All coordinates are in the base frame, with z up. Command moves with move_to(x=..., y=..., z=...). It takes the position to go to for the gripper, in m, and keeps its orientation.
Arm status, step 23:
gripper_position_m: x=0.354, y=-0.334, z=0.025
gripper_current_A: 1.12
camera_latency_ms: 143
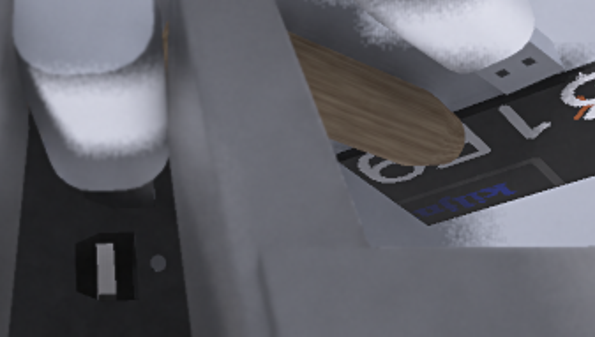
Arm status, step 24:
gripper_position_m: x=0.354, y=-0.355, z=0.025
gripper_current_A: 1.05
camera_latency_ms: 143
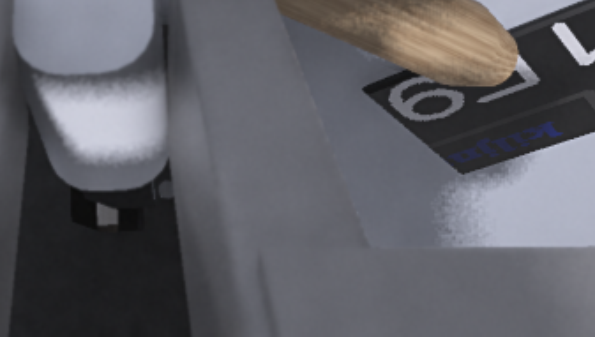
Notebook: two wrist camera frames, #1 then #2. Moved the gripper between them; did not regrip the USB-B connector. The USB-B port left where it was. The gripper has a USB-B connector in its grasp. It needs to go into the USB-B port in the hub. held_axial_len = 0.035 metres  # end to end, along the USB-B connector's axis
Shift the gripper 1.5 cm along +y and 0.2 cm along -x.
move_to(x=0.352, y=-0.340, z=0.025)
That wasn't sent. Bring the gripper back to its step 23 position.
move_to(x=0.354, y=-0.334, z=0.025)
